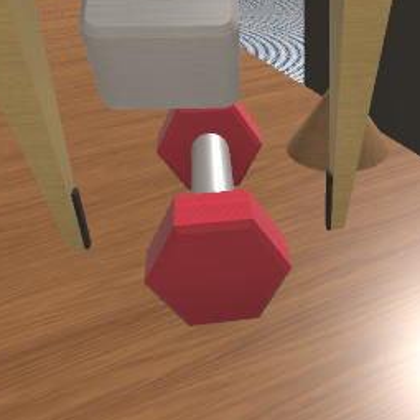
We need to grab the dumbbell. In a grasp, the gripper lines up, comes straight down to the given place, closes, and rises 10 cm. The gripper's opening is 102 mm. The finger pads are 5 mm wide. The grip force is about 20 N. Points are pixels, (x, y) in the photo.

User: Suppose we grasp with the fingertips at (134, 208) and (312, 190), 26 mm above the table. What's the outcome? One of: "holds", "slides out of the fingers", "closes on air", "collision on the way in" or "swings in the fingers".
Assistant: holds
